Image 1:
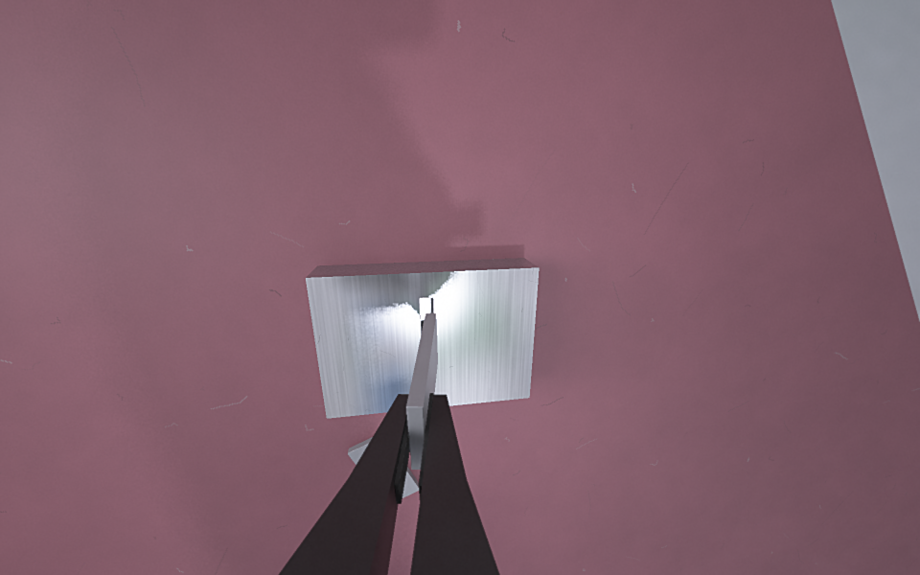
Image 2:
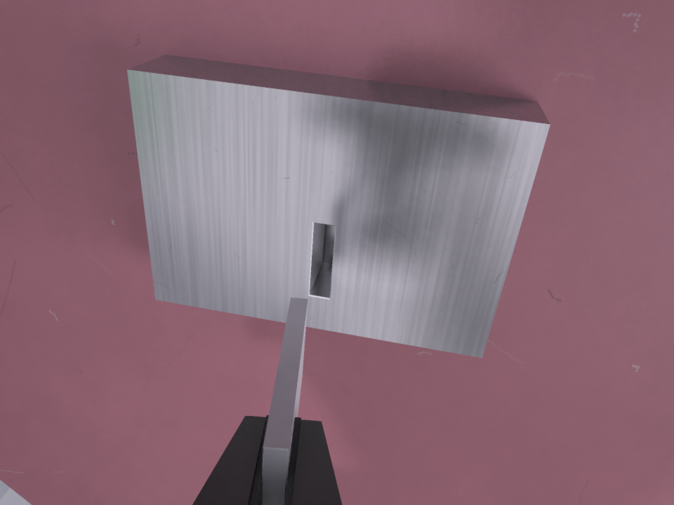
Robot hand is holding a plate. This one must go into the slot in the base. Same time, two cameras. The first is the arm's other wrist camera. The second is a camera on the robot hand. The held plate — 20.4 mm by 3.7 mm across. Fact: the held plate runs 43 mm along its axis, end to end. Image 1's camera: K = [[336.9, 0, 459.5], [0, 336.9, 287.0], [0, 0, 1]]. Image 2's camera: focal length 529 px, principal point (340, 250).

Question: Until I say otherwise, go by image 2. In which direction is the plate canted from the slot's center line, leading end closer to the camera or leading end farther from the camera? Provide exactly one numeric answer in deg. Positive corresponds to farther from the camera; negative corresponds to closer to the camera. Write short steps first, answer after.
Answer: If it were straight, the plate would be seen about 42° from end-on
It's seen about 34° from end-on
Its tail end leans 42 - 34 = 8° closer to the camera, so its leading end points farther from the camera
Final answer: 8
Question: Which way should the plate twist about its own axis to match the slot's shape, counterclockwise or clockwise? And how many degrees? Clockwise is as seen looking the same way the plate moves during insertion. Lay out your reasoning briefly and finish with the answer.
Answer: Across its leading end, its midline runs from (288, 336) to (305, 337)
Matched to the slot, that would run from (288, 336) to (305, 337)
So it's rolled about 0°
Final answer: 0°
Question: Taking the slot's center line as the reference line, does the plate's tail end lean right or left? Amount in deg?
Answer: 7° right
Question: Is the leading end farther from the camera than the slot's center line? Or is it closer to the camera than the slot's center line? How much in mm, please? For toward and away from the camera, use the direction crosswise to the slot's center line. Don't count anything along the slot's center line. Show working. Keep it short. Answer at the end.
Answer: Image 2: leading end at (296, 337), slot at (321, 262)
Image 1: leading end at (432, 337), slot at (427, 322)
Let g be the gap along the axis, d the offset away from image 2's camera, and s the offset to the right in image 2
s ≈ 1.0 mm
In image 2 it looks 17.7 mm out along the axis: 0.55 g + 0.83 d - 0.01 s = 17.7
In image 1 it looks 5.5 mm out along the axis: 0.41 g - 0.85 d - 0.32 s = 5.5
Solving: g = 24.6 mm, d = 5.0 mm
Final answer: 5.0 mm farther
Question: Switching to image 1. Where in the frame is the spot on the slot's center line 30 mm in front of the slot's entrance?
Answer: (433, 358)
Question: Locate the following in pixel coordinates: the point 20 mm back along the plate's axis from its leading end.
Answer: (426, 375)
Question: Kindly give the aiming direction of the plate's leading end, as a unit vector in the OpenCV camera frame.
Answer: [0.01, -0.42, 0.91]
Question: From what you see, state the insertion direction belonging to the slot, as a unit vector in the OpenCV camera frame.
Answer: [-0.16, -0.31, 0.94]
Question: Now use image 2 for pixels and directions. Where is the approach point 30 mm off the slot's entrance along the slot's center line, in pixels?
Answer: (292, 335)
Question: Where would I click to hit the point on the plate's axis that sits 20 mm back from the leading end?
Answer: (288, 396)
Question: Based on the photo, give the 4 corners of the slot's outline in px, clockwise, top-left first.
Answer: (313, 223), (335, 226), (329, 298), (309, 295)
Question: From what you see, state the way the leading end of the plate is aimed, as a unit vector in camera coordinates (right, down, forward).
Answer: [0.01, -0.42, 0.91]
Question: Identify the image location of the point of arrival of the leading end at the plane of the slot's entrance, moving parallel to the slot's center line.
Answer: (319, 278)
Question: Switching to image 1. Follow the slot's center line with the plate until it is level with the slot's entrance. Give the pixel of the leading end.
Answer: (427, 311)
